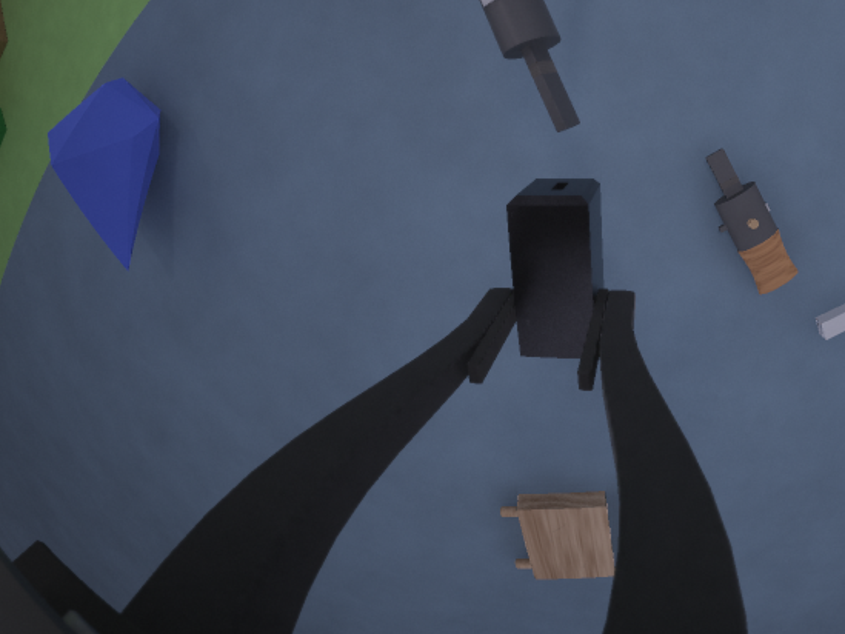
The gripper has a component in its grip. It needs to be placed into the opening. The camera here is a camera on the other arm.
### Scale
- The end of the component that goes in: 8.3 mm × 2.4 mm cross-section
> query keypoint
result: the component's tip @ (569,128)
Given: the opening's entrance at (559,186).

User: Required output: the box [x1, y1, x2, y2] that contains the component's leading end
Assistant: [557, 123, 580, 132]
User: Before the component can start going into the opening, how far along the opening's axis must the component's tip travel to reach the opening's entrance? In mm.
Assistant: 12.8 mm
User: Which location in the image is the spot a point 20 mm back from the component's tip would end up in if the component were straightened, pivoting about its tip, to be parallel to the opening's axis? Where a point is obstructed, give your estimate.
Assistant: (567,34)
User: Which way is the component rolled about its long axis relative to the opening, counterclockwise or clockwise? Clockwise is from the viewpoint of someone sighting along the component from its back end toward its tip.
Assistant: clockwise
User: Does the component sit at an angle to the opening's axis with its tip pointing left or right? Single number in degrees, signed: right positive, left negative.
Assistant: 23
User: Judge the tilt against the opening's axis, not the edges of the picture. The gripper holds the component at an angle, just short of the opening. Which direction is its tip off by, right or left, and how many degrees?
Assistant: Right, 23 degrees
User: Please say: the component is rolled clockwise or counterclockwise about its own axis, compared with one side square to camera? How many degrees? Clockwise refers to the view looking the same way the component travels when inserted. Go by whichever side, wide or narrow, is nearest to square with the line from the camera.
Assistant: 25 degrees clockwise
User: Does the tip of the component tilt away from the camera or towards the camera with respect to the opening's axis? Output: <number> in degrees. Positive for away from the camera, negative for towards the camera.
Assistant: -7
